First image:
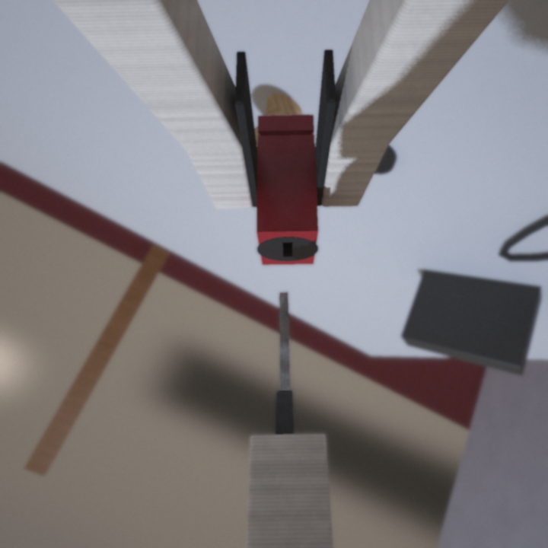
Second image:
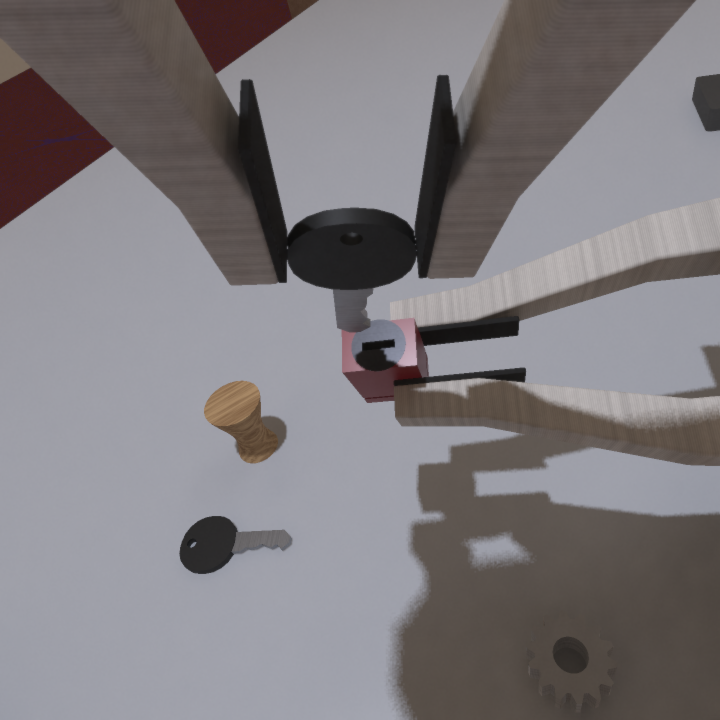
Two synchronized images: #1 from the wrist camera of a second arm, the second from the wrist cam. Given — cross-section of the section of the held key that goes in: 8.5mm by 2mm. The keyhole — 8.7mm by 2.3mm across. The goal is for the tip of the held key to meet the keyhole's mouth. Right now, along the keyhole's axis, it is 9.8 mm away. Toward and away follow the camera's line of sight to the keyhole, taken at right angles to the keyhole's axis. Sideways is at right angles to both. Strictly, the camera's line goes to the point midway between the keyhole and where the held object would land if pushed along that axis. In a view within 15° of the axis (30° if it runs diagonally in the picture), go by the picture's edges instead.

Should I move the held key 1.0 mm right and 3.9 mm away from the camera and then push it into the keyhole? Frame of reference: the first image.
No. That move goes the wrong way. Tilt the held key's back end 13° away from the camera, pivoting on its tip. Shift the held key 1.0 mm right and 3.9 mm towards the camera. Then slide it straight in.

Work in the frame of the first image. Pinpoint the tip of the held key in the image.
(283, 294)

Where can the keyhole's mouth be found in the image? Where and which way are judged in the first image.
(287, 249)

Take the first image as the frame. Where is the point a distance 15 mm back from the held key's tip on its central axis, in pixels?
(284, 355)

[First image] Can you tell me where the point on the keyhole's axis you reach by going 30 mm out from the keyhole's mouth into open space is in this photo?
(289, 381)

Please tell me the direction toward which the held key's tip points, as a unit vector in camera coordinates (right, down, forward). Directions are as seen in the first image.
[-0.01, -0.85, 0.53]

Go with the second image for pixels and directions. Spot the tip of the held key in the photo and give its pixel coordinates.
(354, 328)

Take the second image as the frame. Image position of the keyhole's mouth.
(378, 345)

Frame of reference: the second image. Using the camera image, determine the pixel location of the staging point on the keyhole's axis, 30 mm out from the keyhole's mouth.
(350, 293)

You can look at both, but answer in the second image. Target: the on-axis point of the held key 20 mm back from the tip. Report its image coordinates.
(353, 291)

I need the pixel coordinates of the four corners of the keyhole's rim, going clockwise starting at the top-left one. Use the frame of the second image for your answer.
(361, 342), (394, 339), (395, 347), (362, 350)

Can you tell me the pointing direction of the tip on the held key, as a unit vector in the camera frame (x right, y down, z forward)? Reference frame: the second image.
[-0.01, 0.34, 0.94]

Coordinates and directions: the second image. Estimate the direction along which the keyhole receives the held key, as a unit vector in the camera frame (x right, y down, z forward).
[0.21, 0.33, 0.92]

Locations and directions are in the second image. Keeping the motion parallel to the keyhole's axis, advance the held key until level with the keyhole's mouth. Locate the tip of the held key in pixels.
(363, 342)

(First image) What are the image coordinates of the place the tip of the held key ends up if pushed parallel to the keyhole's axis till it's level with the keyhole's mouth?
(283, 256)
